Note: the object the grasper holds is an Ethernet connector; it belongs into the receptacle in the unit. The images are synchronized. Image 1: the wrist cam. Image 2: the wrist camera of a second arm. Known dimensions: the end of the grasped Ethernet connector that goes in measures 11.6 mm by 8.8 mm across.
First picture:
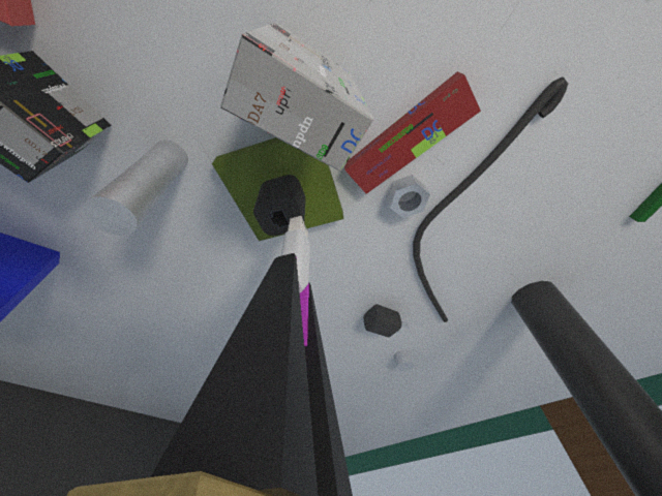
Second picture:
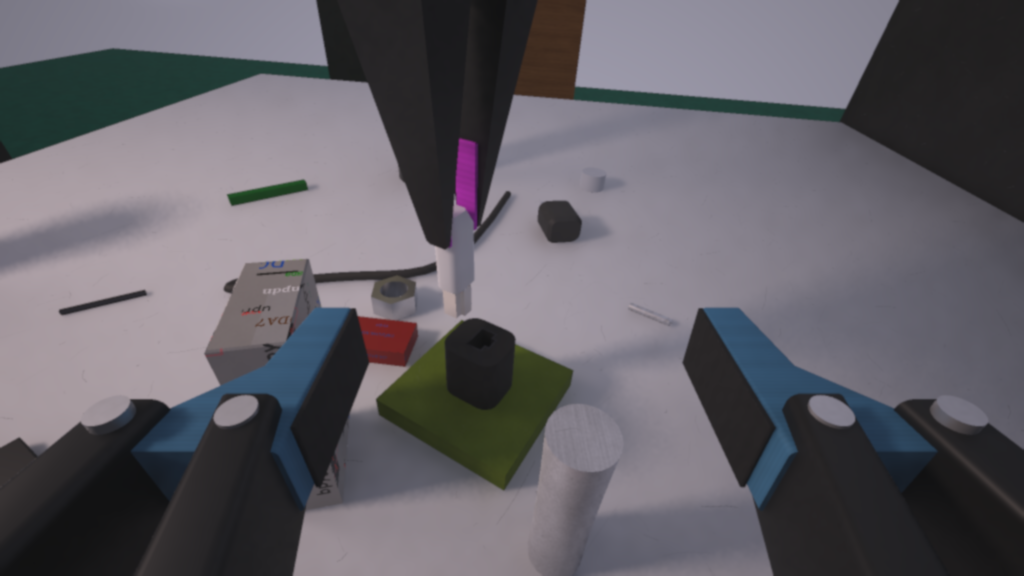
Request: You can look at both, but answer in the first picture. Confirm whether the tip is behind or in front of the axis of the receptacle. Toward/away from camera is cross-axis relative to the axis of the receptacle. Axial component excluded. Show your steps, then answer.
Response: The first picture: tip at (299, 225), receptacle at (280, 218)
The second picture: tip at (458, 309), receptacle at (481, 339)
Let g be the gap along the axis, d the offset away from the first picture's camera, and s the offset to the right in the first picture
s ≈ 11.7 mm
In the first picture it looks 1.6 mm out along the axis: 0.58 g + 0.81 d - 0.05 s = 1.6
In the second picture it looks -10.7 mm across the axis (right is positive): 0.87 d - 0.5 s = -10.7
Solving: g = 11.6 mm, d = -5.6 mm
So: in front
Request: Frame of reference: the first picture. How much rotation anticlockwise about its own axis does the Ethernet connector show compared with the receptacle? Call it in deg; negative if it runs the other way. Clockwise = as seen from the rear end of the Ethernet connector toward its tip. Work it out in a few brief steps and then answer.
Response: Across its tip, its midline runs from (292, 226) to (306, 223)
Matched to the receptacle, that would run from (292, 226) to (306, 223)
So it's rolled about 0°
So: 0
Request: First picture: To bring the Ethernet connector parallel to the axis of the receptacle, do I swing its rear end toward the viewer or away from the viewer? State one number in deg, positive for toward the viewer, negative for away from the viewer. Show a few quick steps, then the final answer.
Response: If it were straight, the Ethernet connector would be seen about 36° from end-on
It's seen about 34° from end-on
Its rear end leans 36 - 34 = 2° toward the viewer, so its tip points away from the viewer
So: -2
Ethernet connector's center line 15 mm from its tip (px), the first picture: (297, 240)
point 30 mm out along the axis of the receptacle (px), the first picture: (274, 250)
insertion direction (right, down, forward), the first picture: [-0.04, -0.66, 0.75]
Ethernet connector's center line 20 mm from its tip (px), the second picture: (456, 273)
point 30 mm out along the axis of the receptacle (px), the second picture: (482, 286)
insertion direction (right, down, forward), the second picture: [-0.06, 0.80, 0.59]
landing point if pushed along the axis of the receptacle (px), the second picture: (458, 327)
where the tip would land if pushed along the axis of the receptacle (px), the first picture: (300, 214)
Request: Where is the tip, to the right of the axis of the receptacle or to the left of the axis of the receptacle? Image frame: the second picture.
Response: left
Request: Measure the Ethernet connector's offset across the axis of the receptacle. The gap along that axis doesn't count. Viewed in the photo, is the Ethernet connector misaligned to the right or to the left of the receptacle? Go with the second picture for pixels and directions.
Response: Left
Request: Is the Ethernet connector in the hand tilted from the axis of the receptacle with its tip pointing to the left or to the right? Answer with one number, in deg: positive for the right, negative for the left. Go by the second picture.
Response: 1
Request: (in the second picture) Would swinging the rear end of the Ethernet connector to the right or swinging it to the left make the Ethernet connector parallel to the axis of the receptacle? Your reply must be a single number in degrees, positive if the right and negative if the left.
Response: 1
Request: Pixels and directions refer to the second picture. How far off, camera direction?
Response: 7.8 mm too far from the camera.
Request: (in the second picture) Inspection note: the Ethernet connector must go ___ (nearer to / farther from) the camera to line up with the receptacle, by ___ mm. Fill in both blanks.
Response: Nearer to, 7.8 mm
